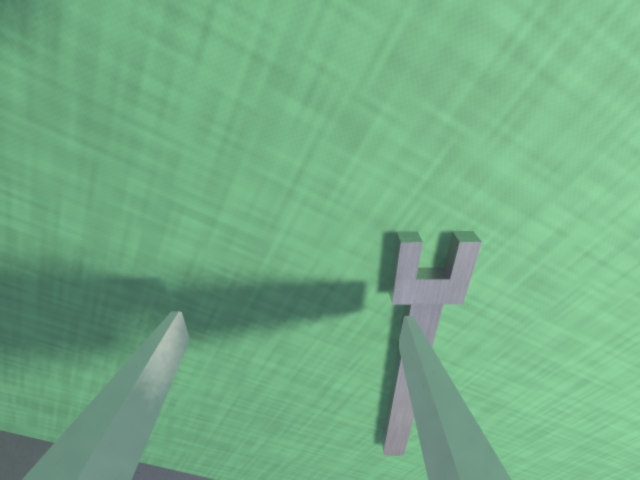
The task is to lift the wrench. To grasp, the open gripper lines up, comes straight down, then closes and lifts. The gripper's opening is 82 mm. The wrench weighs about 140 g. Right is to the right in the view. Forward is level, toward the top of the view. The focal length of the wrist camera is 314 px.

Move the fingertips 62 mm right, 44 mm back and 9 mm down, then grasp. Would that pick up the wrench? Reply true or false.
false

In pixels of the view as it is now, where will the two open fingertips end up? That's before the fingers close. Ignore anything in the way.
[342, 377] and [514, 381]

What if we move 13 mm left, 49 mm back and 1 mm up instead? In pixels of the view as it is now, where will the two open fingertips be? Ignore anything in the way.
[181, 400] and [359, 404]

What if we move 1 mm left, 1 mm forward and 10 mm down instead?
[192, 304] and [395, 308]
